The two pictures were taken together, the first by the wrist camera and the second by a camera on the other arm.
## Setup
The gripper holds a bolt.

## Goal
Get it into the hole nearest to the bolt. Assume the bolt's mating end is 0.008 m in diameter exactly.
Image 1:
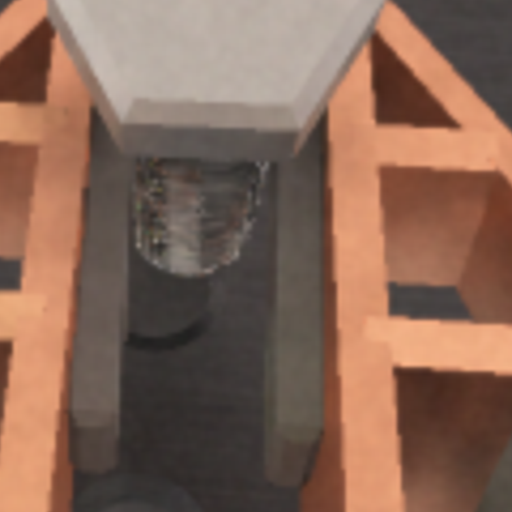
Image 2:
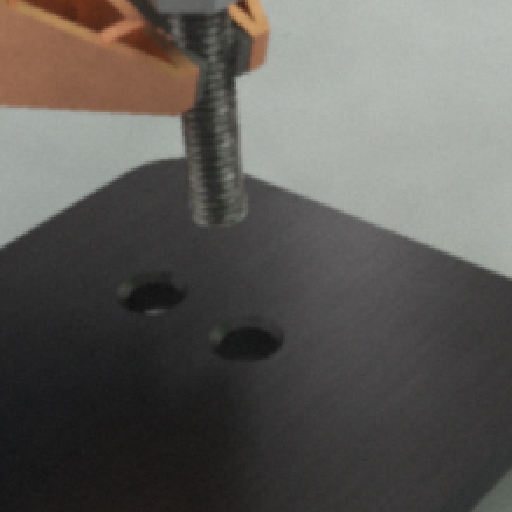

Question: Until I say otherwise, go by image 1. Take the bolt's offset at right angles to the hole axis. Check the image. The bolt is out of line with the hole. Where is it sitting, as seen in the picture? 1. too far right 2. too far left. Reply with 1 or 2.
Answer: 1
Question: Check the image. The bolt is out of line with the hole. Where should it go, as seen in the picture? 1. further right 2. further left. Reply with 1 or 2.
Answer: 2
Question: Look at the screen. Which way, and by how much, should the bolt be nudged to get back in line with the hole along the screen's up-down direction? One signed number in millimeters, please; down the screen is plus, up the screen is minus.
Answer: -1 mm
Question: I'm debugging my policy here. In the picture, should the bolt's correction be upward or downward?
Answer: Upward
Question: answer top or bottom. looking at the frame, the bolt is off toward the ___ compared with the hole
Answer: bottom
